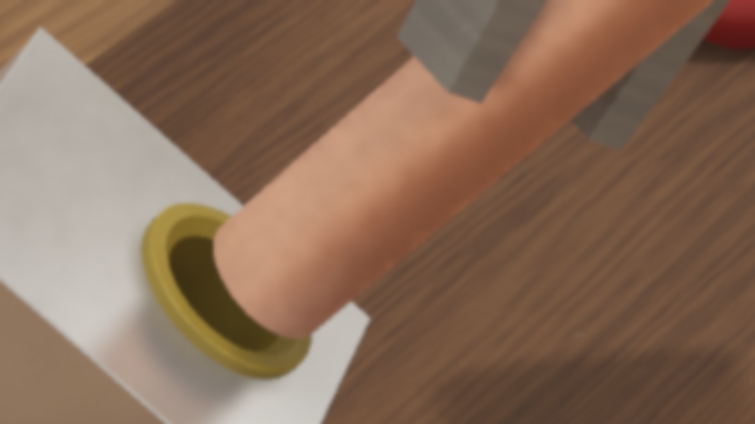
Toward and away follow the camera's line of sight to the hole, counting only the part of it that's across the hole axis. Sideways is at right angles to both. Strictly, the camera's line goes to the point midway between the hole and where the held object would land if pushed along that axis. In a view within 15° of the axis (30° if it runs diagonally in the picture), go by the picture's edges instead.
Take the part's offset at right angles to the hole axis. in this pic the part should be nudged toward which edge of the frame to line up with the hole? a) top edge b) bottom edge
a

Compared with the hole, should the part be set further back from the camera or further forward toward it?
Further back

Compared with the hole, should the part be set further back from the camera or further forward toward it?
Further back

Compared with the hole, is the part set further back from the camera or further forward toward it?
Further forward

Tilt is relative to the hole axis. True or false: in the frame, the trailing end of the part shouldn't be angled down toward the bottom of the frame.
True

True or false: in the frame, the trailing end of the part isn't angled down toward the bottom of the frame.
False
